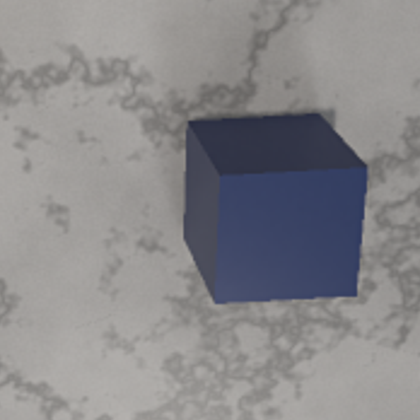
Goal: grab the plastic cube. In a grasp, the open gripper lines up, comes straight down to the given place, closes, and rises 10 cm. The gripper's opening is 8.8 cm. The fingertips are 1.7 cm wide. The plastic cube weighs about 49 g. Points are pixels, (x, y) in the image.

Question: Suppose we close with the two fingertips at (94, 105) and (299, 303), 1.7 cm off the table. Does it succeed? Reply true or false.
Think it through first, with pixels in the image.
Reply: Way in: clear.
The fingers overlap it by 2.1 cm from their tips.
They meet a corner or a slope.
That's too steep for friction to hold.
Answer: false
